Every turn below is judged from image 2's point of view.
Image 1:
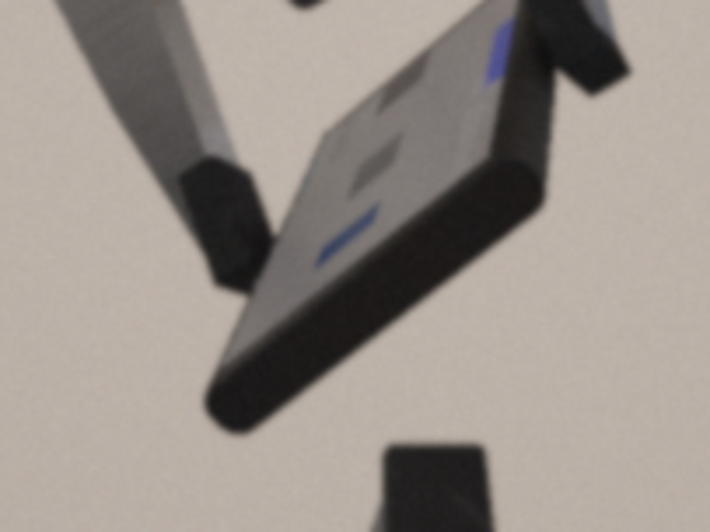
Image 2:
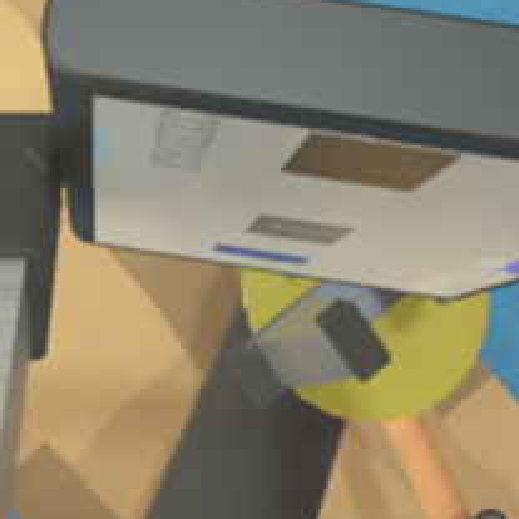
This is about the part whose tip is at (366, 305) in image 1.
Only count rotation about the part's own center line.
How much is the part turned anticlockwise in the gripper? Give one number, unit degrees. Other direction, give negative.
-8.1
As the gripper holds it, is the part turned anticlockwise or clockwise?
Clockwise
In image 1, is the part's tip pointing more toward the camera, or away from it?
Toward
